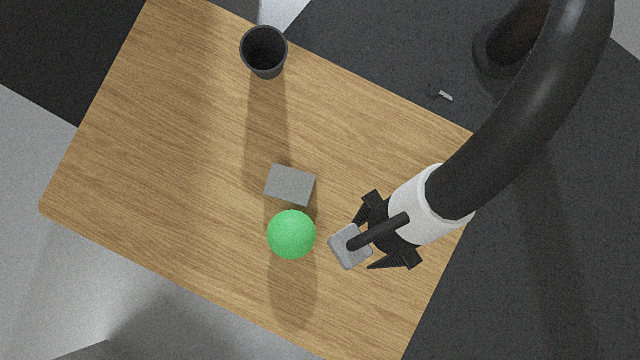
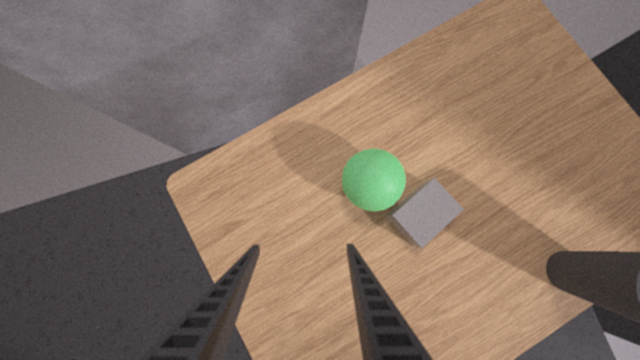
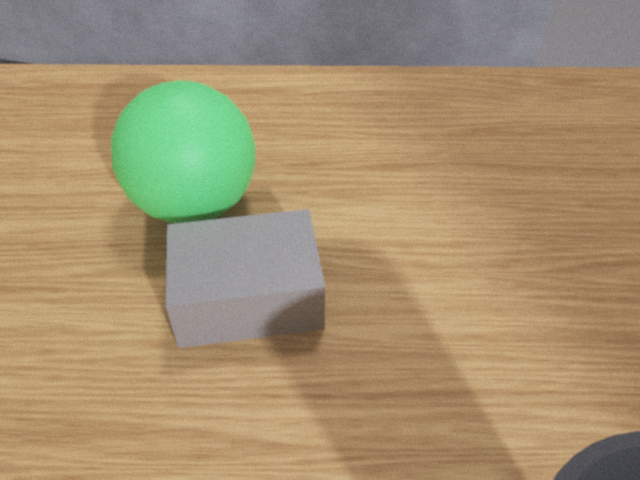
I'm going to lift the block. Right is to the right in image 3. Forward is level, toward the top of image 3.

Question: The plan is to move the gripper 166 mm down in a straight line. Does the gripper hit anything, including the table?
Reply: No
